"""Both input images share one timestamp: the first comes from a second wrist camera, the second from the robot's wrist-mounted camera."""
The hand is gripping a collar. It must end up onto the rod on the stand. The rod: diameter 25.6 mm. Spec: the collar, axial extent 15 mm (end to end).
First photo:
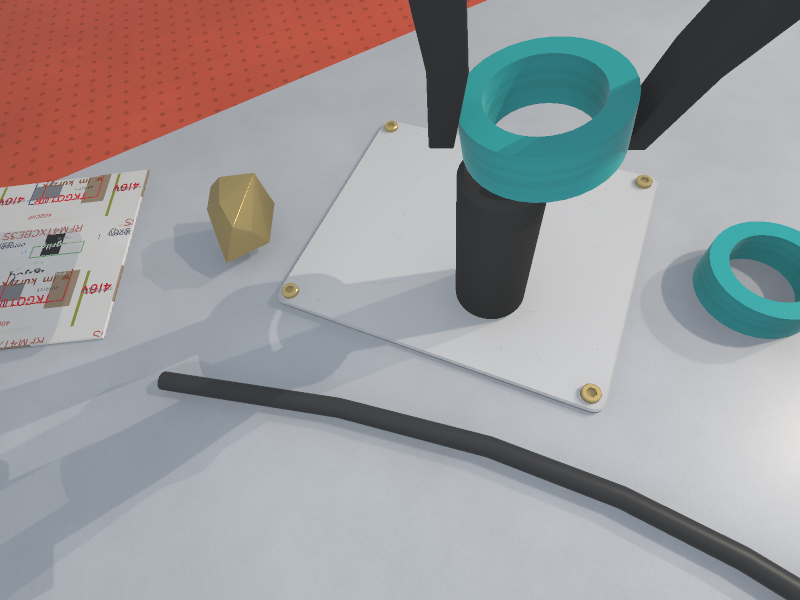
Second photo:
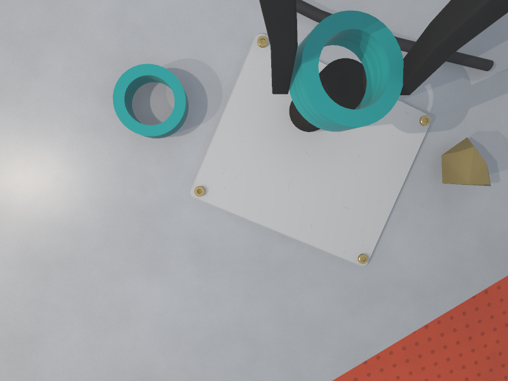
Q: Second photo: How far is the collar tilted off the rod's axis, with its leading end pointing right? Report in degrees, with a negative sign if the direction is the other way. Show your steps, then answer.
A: Leading end at (335, 81)
10 mm back along its center line: (348, 73)
If it were straight, that would be at (345, 73)
The difference has a component of 3.3 px right
At about 2.63 px/mm, that's 3.3 / 2.63 = 1.3 mm
Its rear end leans asin(1.3 / 10) = 7° that way, so its leading end points left
Final answer: -7

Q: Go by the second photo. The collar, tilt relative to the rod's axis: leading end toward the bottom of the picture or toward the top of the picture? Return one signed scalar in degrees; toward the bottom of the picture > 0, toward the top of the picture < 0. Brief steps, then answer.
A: Leading end at (335, 81)
10 mm back along its center line: (348, 73)
If it were straight, that would be at (345, 73)
The difference has a component of 0.4 px toward the top of the picture
At about 2.79 px/mm, that's 0.4 / 2.79 = 0.1 mm
Its rear end leans asin(0.1 / 10) = 1° that way, so its leading end points toward the bottom of the picture
Final answer: 1

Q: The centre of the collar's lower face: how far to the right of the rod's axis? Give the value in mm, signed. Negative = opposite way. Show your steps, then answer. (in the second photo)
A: Leading end at (335, 81), rod at (347, 87)
Gap along the axis ≈ 9.1 mm
Pushed straight on, it lands at (327, 86)
Its miss has a component of 19.4 px left
Scale that way ≈ 2.25 px/mm
Offset = 19.4 / 2.25 = 8.6 mm
Final answer: -8.6
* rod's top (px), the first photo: (504, 170)
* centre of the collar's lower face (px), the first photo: (542, 141)
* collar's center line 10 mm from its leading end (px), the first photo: (543, 108)
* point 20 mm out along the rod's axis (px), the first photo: (511, 107)
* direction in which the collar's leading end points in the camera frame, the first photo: [0.22, 0.49, 0.85]
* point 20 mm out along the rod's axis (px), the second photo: (368, 73)
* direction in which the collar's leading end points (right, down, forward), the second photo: [-0.22, -0.07, 0.97]
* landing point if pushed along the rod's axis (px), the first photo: (536, 167)
